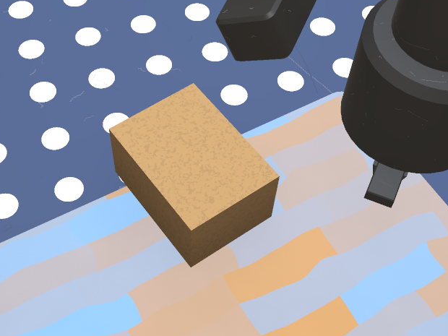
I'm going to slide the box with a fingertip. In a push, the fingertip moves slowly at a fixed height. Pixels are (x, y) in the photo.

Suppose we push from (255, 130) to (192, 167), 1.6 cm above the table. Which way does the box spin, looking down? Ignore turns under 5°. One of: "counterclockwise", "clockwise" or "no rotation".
counterclockwise
